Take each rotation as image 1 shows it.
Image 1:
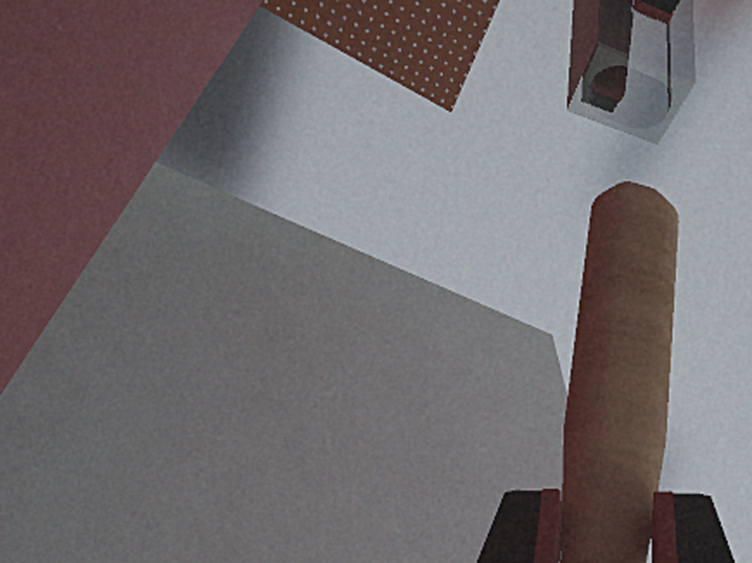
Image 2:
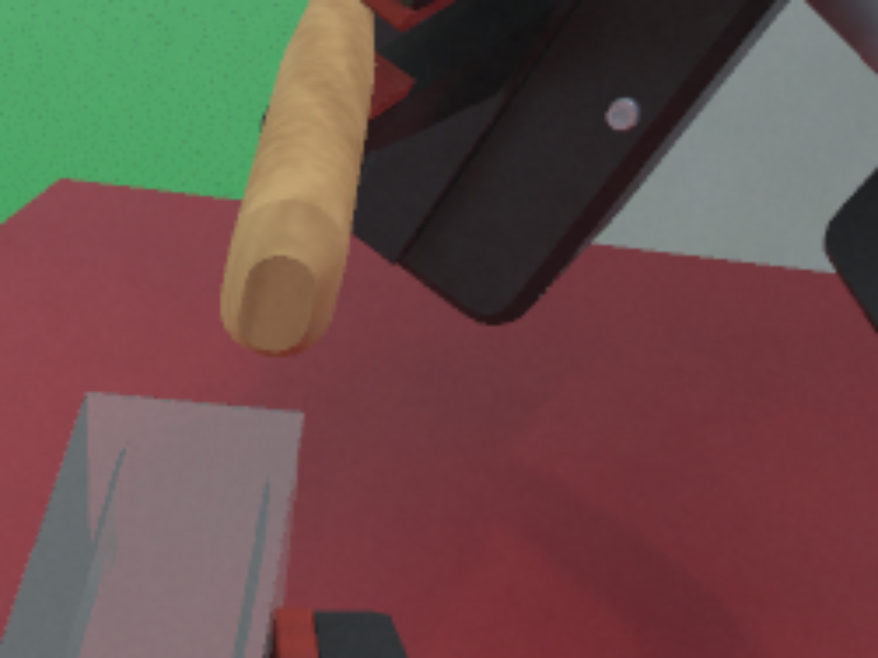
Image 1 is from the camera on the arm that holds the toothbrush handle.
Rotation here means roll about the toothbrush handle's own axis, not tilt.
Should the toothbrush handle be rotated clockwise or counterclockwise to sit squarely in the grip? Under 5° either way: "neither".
Counterclockwise
